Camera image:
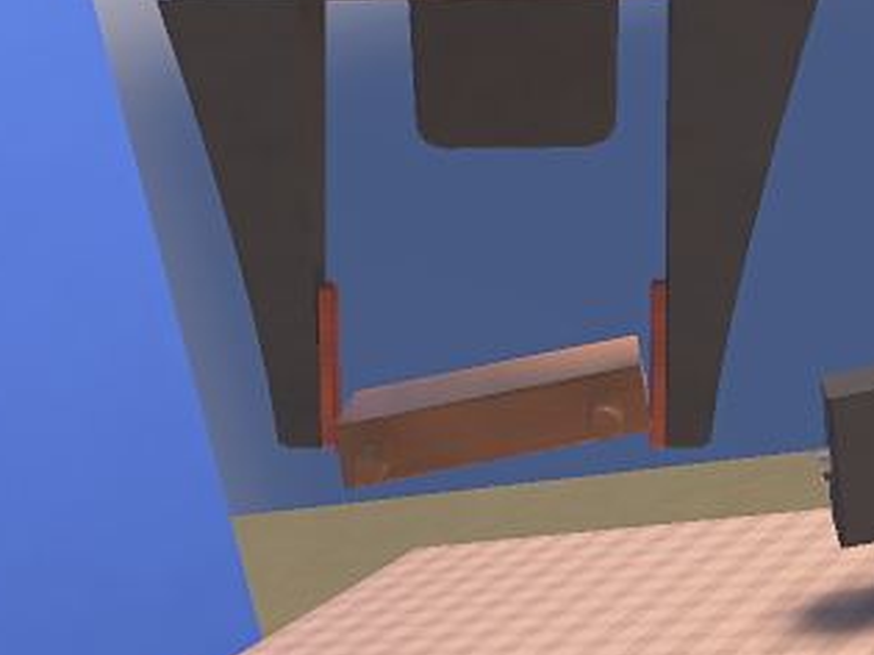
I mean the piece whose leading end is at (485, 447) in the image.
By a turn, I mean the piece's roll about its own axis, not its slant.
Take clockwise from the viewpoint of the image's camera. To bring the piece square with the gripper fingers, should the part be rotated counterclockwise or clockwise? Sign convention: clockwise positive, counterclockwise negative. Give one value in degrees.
11.3
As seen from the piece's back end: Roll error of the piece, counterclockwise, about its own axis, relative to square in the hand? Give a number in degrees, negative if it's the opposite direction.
-11.3
